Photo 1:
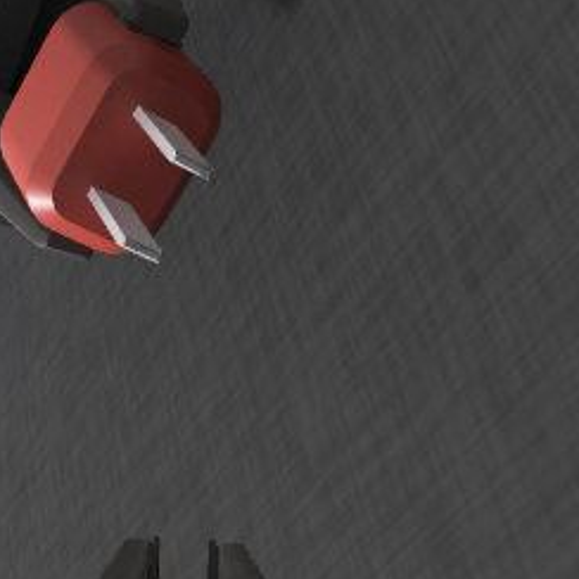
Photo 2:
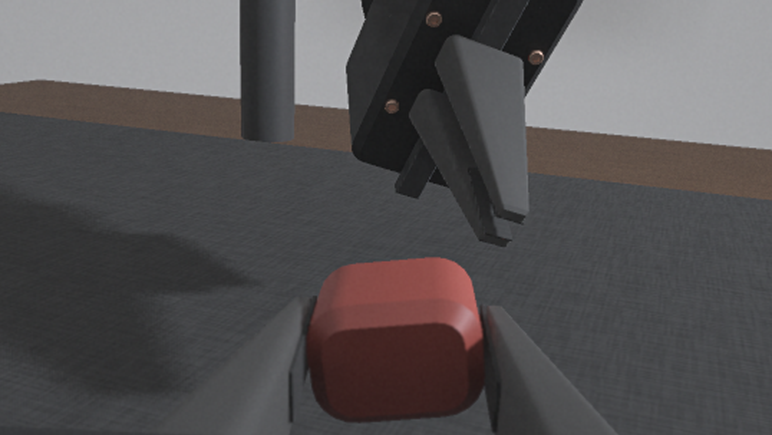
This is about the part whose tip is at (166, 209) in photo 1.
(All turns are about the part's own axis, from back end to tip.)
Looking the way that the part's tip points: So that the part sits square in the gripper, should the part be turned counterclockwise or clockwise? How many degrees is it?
8 degrees clockwise
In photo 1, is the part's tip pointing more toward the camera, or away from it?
Toward
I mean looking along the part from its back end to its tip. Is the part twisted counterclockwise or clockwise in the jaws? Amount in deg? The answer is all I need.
8 degrees counterclockwise
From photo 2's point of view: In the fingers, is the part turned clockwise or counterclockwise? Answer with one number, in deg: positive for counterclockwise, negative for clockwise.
8
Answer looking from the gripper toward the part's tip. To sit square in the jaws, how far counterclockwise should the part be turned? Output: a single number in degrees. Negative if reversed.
-8
